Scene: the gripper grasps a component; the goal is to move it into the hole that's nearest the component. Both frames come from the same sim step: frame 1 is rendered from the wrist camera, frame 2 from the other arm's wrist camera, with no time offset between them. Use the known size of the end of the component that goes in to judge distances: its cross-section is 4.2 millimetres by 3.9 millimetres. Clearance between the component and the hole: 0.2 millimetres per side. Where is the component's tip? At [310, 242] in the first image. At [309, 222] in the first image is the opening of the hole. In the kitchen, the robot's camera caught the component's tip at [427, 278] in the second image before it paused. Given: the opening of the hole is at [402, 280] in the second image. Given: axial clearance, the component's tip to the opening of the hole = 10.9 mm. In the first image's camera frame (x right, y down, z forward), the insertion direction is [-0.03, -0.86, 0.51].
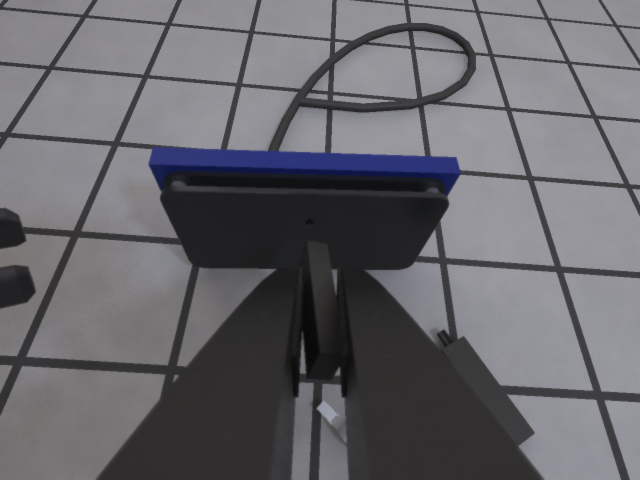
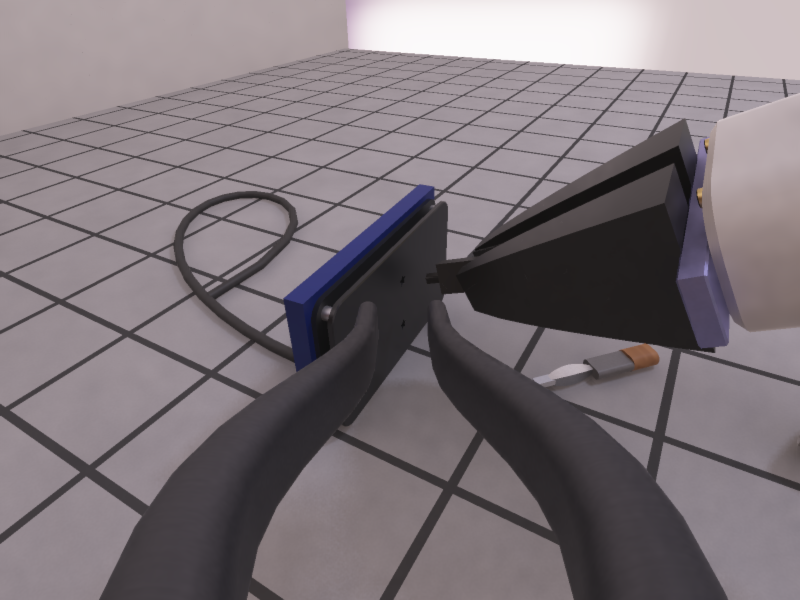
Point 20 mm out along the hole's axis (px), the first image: [310, 271]
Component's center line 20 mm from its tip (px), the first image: [315, 285]
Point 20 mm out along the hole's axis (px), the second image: [448, 292]
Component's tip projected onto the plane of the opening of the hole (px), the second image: [402, 272]
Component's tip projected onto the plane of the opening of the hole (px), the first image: [310, 216]
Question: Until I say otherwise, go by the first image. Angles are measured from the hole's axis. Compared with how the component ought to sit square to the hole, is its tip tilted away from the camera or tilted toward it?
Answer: Away from the camera
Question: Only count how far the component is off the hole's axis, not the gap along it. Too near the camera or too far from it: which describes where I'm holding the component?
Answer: Too near the camera.
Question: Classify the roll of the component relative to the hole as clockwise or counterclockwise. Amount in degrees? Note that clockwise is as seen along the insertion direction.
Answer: Can't tell exactly from this view: probably between 38° clockwise and 10° clockwise. I'd look again from closer, or from another side.
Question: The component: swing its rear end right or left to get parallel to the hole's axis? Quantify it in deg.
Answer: 4° left
